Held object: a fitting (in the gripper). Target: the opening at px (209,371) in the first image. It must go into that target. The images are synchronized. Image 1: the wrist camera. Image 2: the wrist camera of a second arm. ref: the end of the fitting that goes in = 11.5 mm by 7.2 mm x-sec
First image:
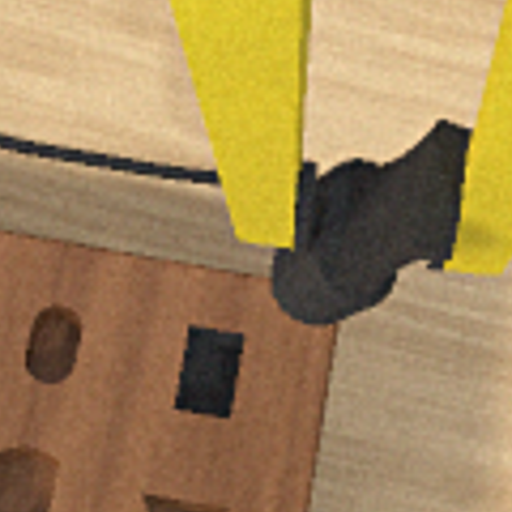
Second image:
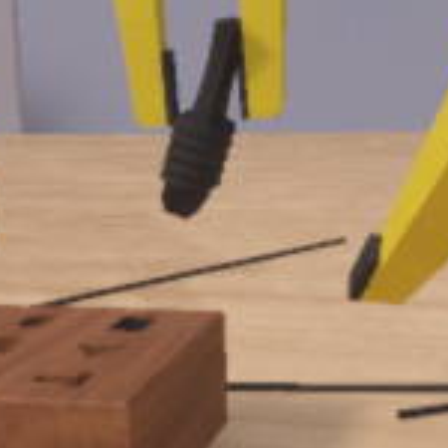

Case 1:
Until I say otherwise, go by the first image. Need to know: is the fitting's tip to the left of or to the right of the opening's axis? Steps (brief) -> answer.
Leading end at (296, 265), opening at (209, 371)
Gap along the axis ≈ 21.8 mm
Pushed straight in, it lands at (284, 318)
Its miss has a component of 64.3 px to the right
Scale that way ≈ 7.45 px/mm
Offset = 64.3 / 7.45 = 8.6 mm
=> Right

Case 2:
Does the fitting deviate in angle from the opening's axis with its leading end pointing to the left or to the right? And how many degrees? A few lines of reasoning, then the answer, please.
Leading end at (296, 265)
30 mm back along its center line: (402, 210)
If it were straight, that would be at (318, 173)
The difference has a component of 89.7 px to the right
At about 9.4 px/mm, that's 89.7 / 9.4 = 9.5 mm
Its upper end leans asin(9.5 / 30) = 18° that way, so its leading end points to the left
=> 18° left

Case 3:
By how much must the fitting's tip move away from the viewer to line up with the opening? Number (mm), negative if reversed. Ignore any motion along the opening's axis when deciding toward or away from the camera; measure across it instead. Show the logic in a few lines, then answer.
The first image: leading end at (296, 265), opening at (209, 371)
The second image: leading end at (181, 212), opening at (132, 323)
Let g be the gap along the axis, d the offset away from the first image's camera, and s the offset to the right in the first image
s ≈ 8.6 mm
In the first image it looks 14.0 mm out along the axis: 0.27 g + 0.96 d - 0.07 s = 14.0
In the second image it looks 22.7 mm out along the axis: 0.97 g + 0.22 d - 0.07 s = 22.7
Solving: g = 22.0 mm, d = 9.0 mm
=> -9.0

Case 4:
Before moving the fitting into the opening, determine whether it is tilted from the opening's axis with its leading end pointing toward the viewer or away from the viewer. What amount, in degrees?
4° away

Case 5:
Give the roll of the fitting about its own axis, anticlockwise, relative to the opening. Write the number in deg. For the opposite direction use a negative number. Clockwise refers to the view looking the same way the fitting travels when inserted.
-2

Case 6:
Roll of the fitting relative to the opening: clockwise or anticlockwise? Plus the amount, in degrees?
2° clockwise

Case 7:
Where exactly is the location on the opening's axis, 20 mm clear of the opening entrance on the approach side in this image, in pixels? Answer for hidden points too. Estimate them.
(214, 328)

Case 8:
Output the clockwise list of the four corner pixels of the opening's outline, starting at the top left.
(189, 324), (245, 334), (230, 419), (173, 409)

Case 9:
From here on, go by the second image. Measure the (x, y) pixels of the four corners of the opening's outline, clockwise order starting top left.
(105, 330), (123, 316), (158, 317), (141, 331)

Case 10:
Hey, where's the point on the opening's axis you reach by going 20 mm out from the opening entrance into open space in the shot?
(128, 227)

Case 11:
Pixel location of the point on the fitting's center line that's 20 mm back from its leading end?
(207, 119)

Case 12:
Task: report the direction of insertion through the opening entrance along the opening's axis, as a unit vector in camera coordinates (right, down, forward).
[0.04, 0.97, 0.23]

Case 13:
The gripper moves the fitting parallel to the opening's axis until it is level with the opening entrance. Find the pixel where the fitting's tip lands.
(184, 315)

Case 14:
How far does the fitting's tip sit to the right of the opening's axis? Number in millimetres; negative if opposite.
10.9

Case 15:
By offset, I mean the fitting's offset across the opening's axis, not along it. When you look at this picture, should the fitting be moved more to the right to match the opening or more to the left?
left
